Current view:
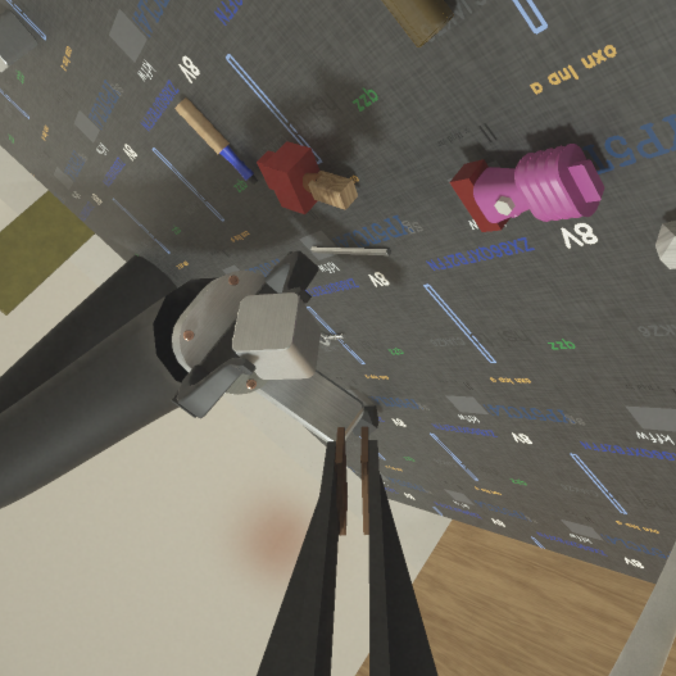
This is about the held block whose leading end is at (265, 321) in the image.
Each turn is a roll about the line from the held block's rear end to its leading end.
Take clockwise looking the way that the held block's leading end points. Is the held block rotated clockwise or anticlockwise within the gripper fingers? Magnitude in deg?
31.2 deg clockwise
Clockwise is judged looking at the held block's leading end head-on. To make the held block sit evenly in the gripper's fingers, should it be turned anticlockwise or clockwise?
clockwise
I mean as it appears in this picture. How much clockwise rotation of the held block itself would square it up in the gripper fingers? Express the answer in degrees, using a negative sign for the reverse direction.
31.2
